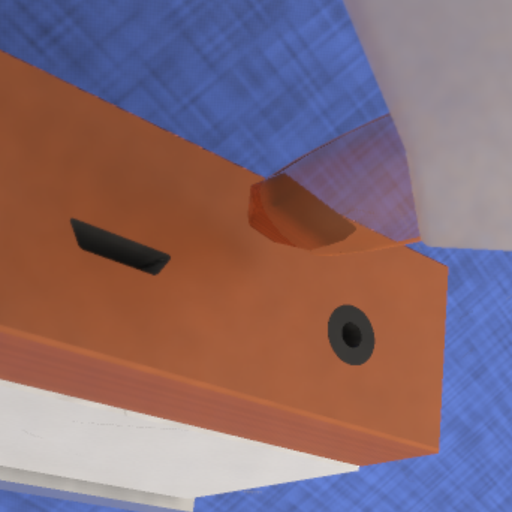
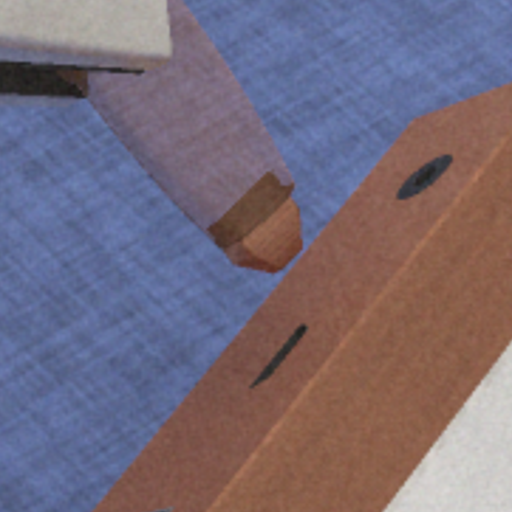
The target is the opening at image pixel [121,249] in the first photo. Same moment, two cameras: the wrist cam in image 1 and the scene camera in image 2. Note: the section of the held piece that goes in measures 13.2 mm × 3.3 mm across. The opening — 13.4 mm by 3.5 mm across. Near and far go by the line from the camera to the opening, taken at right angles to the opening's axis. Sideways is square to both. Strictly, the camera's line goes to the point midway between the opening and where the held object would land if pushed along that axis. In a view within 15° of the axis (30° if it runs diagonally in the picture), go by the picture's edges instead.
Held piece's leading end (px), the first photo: (263, 229)
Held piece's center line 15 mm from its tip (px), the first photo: (342, 202)
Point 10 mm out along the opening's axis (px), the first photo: (168, 229)
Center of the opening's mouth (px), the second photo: (281, 354)
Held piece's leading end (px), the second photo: (289, 260)
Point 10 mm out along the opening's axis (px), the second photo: (235, 298)
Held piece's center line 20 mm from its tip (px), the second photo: (204, 143)
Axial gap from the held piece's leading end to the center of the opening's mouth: 4.7 mm
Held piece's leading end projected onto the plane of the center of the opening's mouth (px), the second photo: (310, 285)
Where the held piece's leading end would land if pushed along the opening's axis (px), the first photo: (241, 238)

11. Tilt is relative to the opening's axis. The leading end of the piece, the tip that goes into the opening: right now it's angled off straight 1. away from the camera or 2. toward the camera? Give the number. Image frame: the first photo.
2

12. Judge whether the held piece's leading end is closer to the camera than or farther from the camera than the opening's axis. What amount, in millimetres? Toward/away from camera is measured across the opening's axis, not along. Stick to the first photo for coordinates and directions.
17.9 mm farther

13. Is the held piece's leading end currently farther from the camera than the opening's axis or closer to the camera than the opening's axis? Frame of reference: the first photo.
Farther

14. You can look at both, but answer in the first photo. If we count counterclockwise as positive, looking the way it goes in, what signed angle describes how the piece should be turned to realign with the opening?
10°

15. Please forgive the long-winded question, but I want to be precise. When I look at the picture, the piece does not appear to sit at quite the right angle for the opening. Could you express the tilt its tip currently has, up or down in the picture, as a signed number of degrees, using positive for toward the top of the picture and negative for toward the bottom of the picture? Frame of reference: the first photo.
+2°

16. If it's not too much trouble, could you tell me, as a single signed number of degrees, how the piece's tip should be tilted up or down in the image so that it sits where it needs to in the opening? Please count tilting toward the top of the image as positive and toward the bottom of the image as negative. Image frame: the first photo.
-2°

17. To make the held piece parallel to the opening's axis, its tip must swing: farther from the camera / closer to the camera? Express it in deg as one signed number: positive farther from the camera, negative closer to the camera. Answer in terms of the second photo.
1

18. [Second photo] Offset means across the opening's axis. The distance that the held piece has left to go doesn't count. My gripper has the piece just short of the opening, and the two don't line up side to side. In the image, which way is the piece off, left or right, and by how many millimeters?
Right, 8.7 mm

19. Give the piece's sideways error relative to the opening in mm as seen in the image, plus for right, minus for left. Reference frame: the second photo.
+8.7 mm
